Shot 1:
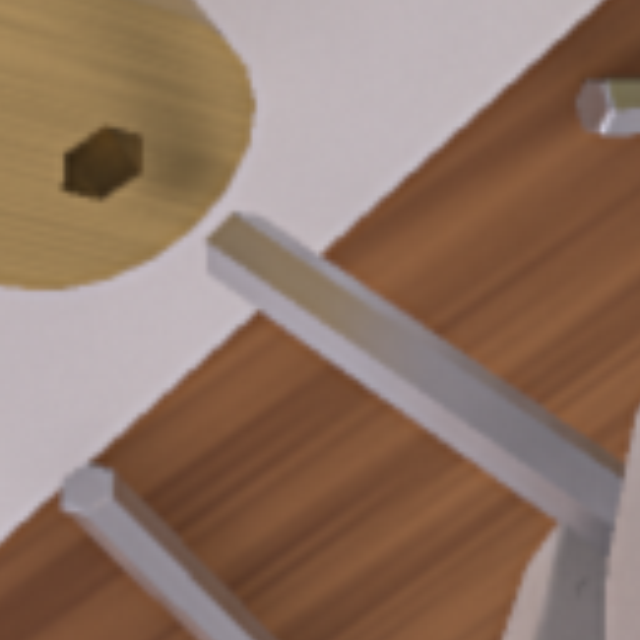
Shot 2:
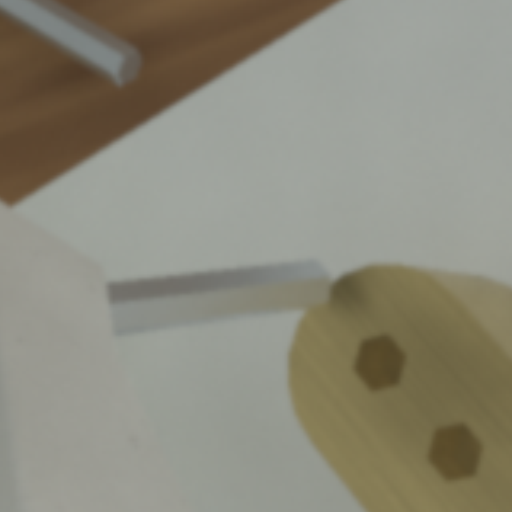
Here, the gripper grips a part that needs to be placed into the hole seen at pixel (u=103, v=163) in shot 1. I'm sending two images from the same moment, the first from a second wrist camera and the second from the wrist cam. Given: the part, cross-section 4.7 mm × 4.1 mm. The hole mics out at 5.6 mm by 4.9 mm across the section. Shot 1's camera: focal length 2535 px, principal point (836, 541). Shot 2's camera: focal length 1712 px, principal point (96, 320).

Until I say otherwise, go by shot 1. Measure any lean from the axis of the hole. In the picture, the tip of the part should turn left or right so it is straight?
right
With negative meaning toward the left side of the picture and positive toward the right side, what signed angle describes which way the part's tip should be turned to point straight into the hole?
+14°
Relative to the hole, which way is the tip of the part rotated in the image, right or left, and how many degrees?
Left, 14 degrees
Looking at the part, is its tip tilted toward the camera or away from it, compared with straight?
away
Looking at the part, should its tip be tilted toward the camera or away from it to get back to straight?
toward
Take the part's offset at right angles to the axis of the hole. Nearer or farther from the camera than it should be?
farther
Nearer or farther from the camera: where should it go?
nearer
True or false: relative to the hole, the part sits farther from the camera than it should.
True
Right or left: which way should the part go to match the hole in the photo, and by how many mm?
Left, 3.3 mm
